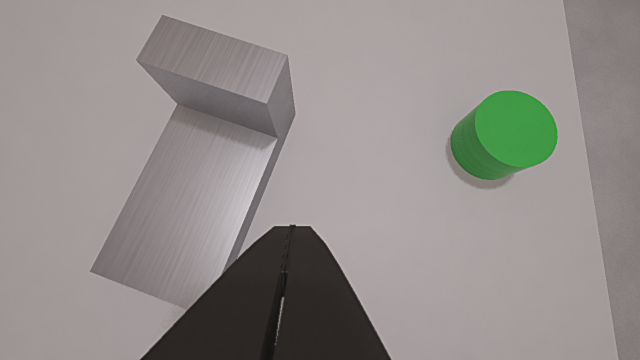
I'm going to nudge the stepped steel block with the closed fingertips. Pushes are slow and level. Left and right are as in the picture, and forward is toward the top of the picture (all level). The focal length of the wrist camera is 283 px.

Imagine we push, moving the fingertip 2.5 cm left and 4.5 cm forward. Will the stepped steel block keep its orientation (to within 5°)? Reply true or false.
false

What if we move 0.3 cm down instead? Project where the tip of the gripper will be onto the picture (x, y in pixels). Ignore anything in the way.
(293, 235)

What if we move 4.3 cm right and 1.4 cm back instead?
(384, 266)
